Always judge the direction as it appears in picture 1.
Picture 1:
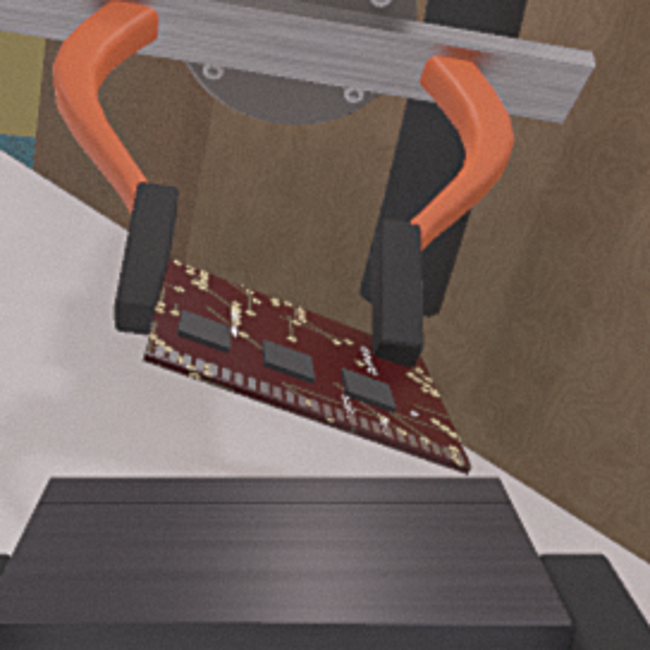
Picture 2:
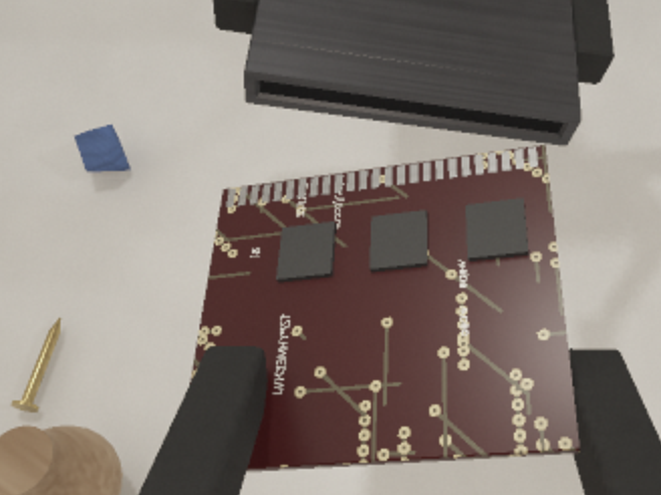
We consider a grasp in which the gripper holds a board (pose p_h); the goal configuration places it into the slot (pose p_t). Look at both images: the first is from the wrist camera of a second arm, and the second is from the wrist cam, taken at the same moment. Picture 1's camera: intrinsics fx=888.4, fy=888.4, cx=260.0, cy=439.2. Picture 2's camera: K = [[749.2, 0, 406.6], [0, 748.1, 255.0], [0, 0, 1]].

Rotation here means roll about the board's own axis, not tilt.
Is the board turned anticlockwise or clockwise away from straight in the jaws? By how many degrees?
12.8° clockwise
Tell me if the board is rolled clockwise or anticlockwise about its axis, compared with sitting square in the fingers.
Clockwise
